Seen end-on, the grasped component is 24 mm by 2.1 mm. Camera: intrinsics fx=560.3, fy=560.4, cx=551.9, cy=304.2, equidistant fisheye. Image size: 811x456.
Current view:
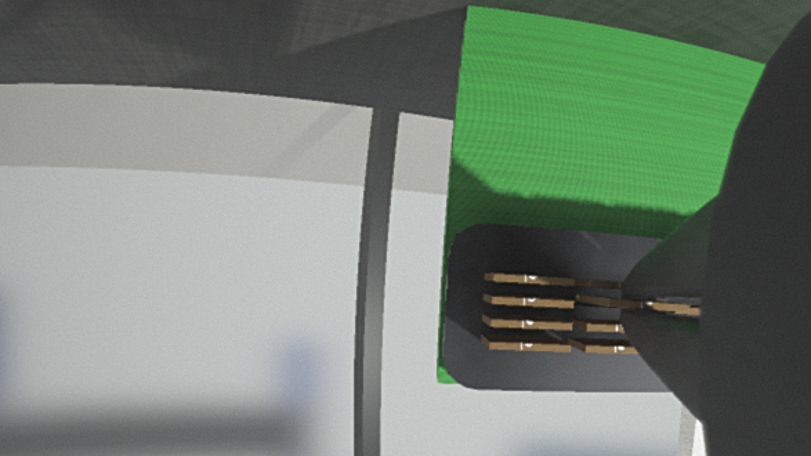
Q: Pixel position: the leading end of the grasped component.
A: [611, 300]

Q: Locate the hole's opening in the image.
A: [605, 303]

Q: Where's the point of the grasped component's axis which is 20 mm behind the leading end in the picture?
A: [634, 303]

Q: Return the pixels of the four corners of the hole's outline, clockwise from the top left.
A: [570, 298], [639, 302], [639, 309], [569, 305]

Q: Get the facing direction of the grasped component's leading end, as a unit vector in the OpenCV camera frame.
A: [-0.23, -0.05, 0.97]

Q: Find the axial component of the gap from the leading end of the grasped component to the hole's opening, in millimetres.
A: 4.9

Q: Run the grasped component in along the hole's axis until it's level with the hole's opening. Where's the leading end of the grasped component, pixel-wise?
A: [606, 299]

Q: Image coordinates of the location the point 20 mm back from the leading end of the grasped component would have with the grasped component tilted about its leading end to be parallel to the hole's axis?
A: [634, 303]

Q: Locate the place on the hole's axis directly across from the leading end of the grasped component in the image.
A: [610, 304]

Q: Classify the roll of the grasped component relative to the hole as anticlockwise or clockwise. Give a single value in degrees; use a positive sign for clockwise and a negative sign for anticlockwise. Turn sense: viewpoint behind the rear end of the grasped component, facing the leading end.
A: 1

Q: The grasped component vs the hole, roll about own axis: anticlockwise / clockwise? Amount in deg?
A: 1 degree clockwise
